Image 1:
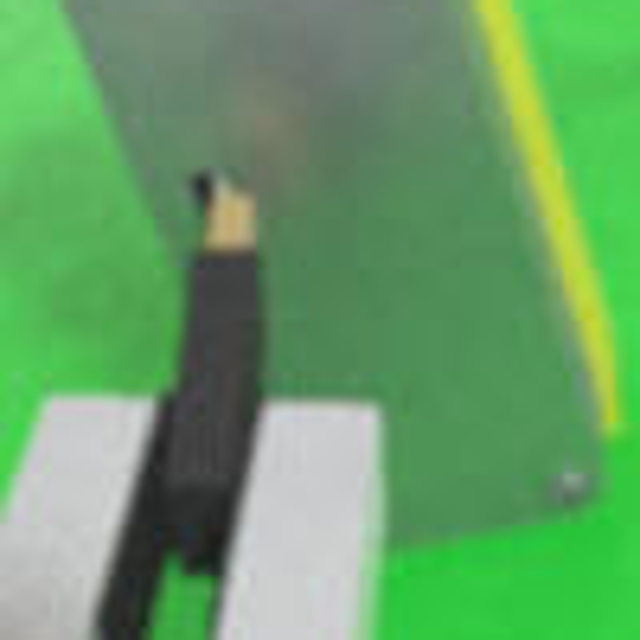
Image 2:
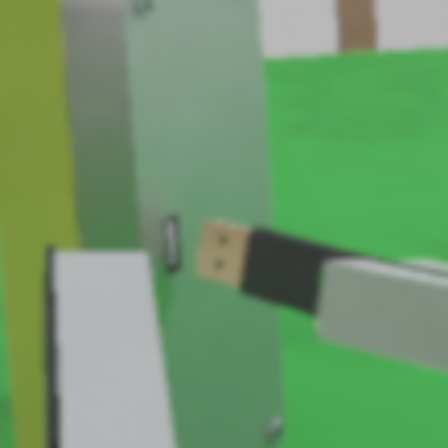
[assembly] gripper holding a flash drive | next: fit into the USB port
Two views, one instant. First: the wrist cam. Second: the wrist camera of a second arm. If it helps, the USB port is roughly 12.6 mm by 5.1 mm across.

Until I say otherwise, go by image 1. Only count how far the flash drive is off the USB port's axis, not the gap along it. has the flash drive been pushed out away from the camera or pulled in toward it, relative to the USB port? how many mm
pulled in toward the camera, 1.8 mm

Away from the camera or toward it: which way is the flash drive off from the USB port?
toward

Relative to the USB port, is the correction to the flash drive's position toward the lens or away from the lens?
Away from the lens

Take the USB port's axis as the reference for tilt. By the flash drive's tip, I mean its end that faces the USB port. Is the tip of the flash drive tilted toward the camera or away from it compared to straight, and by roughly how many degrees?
Toward the camera, 2.4°

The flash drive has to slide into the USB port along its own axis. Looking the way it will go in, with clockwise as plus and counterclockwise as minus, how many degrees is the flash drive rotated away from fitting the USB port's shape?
+15.8°

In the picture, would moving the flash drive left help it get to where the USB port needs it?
Yes

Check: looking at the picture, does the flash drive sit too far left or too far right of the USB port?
Too far right

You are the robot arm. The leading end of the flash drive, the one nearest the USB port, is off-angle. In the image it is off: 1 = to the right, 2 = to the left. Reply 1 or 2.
2

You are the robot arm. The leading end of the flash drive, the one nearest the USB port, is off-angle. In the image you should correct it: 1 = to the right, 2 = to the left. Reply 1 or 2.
1

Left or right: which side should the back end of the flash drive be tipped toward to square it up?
Left
